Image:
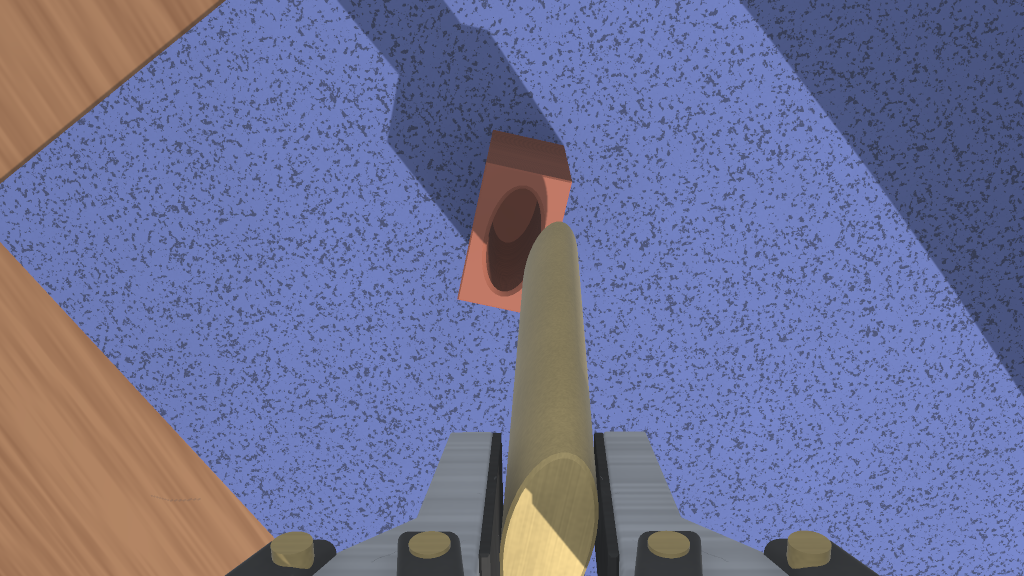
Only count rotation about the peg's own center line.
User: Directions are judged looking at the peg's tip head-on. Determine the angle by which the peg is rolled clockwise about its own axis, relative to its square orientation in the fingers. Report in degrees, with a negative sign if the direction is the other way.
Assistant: -12
